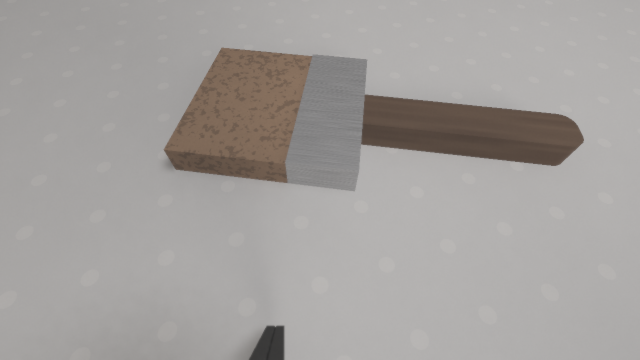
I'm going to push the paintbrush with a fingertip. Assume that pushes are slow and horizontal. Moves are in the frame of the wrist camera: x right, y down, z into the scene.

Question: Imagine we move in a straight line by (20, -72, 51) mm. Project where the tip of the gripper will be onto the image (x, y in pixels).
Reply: (338, 112)

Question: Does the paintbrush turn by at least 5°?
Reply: No.

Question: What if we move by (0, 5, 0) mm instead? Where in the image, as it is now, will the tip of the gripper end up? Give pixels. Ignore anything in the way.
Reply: (276, 357)
